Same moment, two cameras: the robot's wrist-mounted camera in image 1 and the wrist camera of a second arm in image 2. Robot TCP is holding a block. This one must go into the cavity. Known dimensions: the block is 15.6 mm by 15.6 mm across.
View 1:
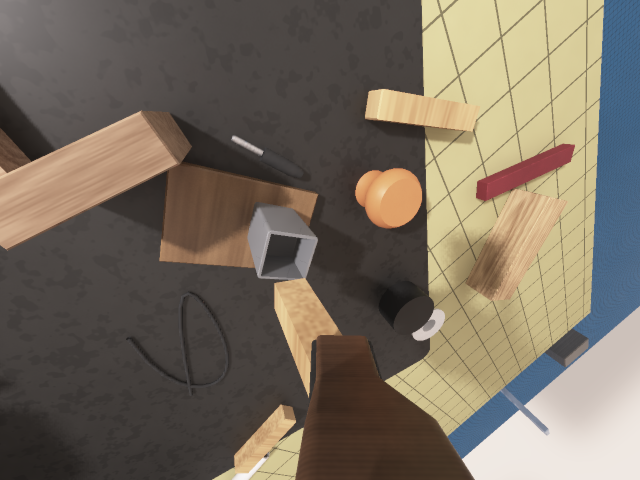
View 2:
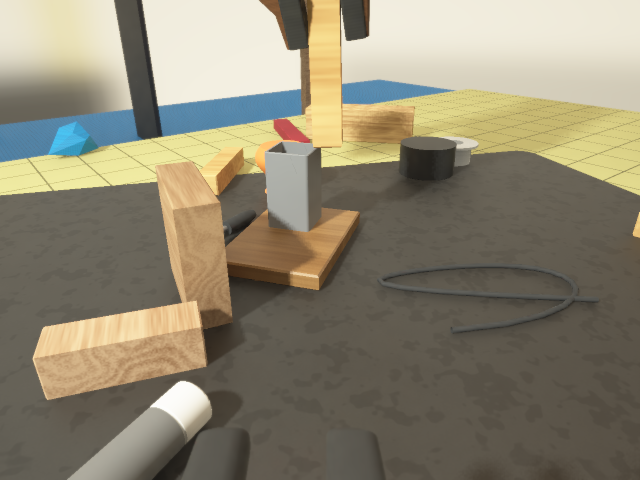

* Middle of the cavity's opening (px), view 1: (288, 257)
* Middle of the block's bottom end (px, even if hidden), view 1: (289, 292)
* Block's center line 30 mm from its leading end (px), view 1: (310, 333)
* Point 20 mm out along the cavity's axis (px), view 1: (300, 280)
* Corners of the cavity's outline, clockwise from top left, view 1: (270, 233), (315, 239), (303, 278), (260, 276)
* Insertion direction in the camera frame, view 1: [-0.35, -0.42, 0.84]
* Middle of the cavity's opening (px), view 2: (293, 147)
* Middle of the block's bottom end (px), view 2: (328, 144)
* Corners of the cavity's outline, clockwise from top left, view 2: (266, 151), (282, 141), (318, 144), (305, 154)
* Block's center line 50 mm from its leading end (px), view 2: (325, 47)
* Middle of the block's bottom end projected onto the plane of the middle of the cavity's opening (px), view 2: (328, 148)
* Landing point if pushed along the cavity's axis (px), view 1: (288, 290)

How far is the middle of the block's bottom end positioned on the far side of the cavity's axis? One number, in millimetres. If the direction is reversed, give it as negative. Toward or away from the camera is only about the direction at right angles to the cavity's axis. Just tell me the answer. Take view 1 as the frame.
+18

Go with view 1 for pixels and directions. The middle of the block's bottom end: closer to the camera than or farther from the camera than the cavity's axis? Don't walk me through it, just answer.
Farther

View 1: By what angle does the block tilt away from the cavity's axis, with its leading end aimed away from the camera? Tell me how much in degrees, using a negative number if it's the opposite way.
+1

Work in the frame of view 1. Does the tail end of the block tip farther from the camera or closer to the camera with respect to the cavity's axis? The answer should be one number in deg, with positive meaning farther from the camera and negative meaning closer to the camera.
-1

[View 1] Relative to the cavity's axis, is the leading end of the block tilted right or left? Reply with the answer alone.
Left

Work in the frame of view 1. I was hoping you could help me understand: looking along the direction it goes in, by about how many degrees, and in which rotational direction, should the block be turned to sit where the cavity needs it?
13° clockwise

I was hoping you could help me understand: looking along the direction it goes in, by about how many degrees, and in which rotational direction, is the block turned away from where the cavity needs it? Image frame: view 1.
13° counterclockwise

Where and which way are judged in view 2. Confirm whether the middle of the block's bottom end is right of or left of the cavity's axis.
Right

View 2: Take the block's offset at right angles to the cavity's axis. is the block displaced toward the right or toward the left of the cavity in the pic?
toward the right

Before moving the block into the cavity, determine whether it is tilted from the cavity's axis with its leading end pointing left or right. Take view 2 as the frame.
Right

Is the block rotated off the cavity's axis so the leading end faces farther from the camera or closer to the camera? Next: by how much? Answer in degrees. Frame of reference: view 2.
Closer, 2°
